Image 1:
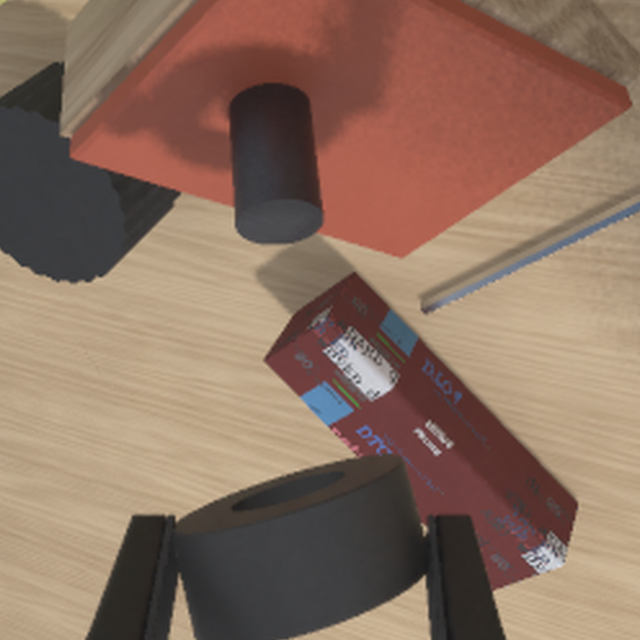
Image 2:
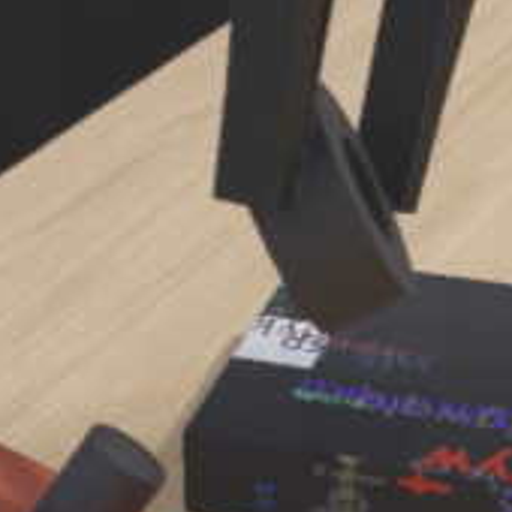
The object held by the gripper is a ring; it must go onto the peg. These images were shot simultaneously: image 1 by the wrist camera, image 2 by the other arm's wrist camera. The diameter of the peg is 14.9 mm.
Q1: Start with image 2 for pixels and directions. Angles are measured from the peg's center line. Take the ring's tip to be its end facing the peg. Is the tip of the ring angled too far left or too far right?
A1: Too far left
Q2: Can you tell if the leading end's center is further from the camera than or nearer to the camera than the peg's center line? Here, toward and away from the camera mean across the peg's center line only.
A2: nearer
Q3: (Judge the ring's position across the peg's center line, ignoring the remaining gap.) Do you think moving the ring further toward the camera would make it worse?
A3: Yes
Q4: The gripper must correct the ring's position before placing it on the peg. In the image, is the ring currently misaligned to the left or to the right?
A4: To the left
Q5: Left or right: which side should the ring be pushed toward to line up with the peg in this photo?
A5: right
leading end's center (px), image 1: x=288, y=490
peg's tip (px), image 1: x=279, y=223
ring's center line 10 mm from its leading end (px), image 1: x=306, y=564
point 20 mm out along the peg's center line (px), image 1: x=289, y=335
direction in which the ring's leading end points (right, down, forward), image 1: [-0.27, -0.94, 0.20]
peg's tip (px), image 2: x=129, y=453
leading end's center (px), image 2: x=282, y=232
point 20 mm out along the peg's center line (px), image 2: x=200, y=355
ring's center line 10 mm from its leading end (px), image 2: x=342, y=201
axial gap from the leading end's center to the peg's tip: 0.0432 m
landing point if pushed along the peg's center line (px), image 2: x=121, y=452
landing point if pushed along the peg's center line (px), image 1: x=267, y=223
